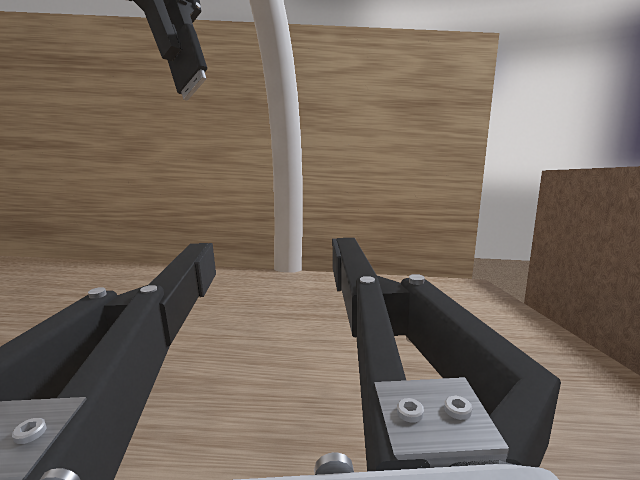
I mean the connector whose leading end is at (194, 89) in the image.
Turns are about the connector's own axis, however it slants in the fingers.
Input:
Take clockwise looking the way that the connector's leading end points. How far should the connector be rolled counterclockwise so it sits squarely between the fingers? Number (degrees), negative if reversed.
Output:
4.6
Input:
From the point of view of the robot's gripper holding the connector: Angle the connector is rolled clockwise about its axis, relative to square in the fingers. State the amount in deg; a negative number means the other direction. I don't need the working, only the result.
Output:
4.6
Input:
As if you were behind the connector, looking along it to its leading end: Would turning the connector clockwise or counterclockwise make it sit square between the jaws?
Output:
Counterclockwise
